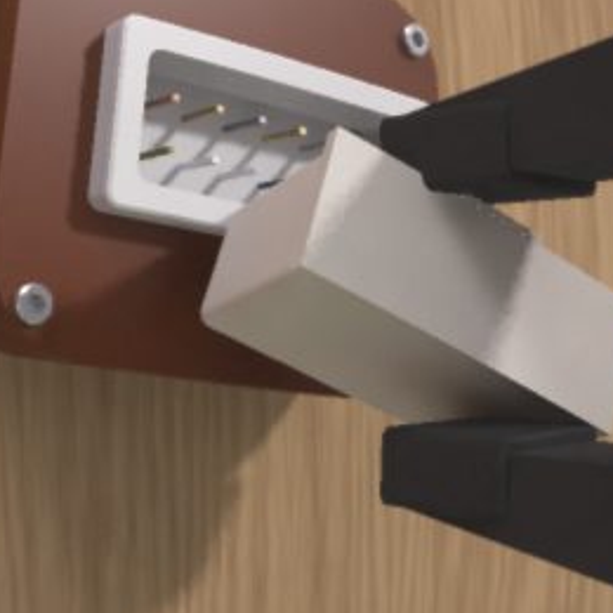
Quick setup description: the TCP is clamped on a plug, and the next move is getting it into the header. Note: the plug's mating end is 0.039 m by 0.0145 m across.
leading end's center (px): [357, 335]
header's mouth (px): [288, 148]
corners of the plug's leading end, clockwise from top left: [233, 206], [494, 347], [468, 457], [196, 321]
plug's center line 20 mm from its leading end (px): [461, 295]
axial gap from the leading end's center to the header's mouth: 4.8 mm
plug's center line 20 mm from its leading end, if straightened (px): [481, 338]
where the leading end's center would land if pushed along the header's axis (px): [331, 334]
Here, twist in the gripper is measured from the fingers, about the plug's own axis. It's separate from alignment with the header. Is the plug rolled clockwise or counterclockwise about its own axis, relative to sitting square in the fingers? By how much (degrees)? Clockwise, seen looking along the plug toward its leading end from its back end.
clockwise, 25.0 degrees
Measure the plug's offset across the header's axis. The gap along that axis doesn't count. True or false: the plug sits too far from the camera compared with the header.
True
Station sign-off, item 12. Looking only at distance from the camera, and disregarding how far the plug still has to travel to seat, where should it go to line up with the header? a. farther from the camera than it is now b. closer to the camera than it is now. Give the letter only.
b
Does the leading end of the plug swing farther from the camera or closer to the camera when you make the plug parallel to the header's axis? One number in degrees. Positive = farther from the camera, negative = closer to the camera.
-5.7
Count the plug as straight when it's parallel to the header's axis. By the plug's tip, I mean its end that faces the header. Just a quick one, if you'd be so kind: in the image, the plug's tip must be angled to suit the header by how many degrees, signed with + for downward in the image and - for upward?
-12.9°
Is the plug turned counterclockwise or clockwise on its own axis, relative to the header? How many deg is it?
clockwise, 17.8 degrees
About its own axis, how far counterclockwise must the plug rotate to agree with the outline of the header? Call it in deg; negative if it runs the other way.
17.8
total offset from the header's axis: 22.4 mm
